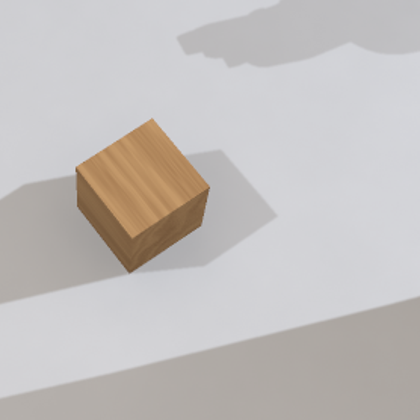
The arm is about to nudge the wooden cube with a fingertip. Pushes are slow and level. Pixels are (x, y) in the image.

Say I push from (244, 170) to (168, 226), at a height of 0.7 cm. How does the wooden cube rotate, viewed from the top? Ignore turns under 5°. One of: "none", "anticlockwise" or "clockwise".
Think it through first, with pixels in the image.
In the image, it goes mostly left.
The center of mass is at (140, 197). Projected to the push's height, it's at (139, 210).
The push's line passes below the center of mass.
Pushing left, below the center of mass, turns it clockwise.
Answer: clockwise
